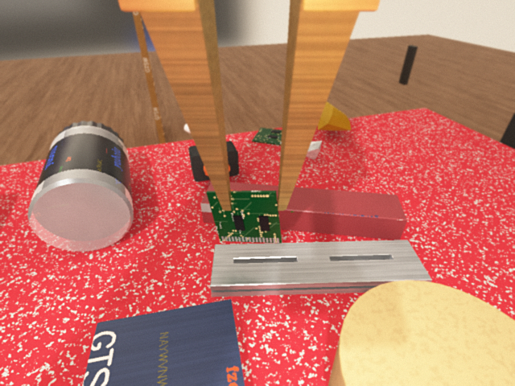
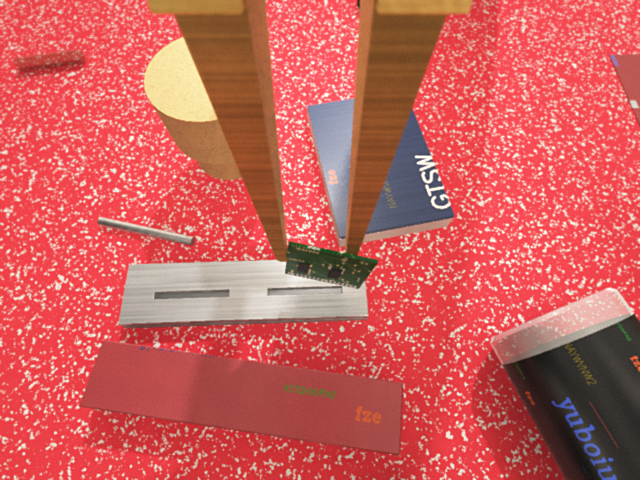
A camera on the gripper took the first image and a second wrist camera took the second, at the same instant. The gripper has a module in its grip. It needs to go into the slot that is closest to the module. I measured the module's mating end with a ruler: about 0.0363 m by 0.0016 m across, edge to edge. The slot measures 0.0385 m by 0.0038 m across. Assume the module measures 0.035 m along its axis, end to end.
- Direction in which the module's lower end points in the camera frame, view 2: [-0.13, 0.40, 0.91]
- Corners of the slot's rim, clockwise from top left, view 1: (233, 258), (296, 256), (297, 261), (233, 263)
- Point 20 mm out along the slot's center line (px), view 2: (303, 278)
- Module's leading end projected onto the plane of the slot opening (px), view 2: (322, 289)
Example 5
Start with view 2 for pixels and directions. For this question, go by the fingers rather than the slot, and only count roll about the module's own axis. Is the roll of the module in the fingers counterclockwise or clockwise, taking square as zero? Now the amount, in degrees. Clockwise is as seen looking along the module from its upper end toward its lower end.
10° clockwise
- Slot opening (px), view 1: (265, 259)
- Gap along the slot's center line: 16.0 mm
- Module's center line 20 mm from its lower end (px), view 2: (328, 265)
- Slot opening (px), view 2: (304, 290)
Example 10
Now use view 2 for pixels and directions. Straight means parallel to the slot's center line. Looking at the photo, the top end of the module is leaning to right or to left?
right
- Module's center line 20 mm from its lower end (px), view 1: (245, 214)
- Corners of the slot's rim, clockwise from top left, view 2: (267, 288), (341, 285), (342, 292), (267, 295)
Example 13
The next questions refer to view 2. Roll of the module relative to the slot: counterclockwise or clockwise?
Clockwise
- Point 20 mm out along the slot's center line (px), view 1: (266, 235)
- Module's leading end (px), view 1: (250, 241)
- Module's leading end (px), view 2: (322, 280)
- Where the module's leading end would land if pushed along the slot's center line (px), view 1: (250, 260)
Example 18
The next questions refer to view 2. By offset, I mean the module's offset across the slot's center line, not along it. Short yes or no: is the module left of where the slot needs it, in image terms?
No
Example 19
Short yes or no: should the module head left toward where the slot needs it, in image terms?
Yes
